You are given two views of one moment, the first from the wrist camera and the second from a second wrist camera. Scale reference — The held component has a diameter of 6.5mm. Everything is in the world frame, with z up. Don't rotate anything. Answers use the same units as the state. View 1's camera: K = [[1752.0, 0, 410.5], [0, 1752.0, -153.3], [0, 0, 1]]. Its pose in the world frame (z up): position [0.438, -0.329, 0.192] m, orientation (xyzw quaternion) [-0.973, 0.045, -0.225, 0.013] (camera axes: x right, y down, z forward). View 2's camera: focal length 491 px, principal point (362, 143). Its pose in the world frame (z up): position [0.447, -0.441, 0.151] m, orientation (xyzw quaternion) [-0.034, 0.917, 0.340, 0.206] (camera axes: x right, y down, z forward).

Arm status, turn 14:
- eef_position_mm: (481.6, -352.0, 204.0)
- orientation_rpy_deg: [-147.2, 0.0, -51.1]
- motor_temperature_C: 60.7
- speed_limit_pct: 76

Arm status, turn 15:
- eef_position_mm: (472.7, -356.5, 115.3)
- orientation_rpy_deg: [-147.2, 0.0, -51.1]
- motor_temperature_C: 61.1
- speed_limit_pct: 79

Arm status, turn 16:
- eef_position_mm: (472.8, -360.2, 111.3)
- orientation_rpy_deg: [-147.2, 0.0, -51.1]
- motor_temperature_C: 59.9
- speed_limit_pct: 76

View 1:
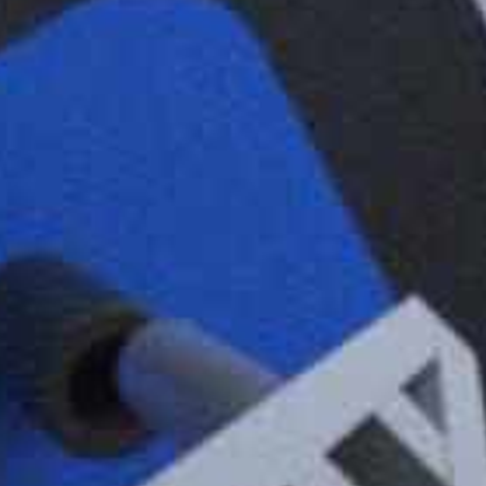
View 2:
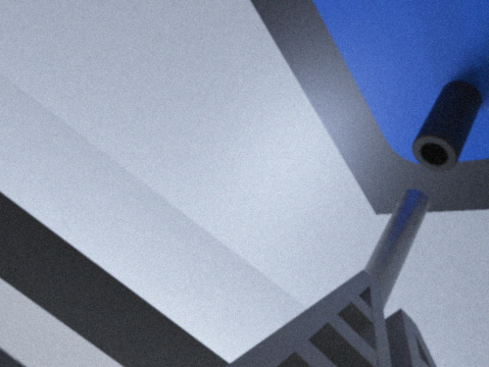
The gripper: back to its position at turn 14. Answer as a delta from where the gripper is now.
(8.8, 8.2, 92.7)
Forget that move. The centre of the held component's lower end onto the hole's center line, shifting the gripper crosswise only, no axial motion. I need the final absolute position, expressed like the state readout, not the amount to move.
(472.4, -363.8, 111.3)
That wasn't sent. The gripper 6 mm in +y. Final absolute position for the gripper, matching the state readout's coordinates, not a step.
(472.8, -354.2, 111.3)
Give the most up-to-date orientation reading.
[-147.2, 0.0, -51.1]
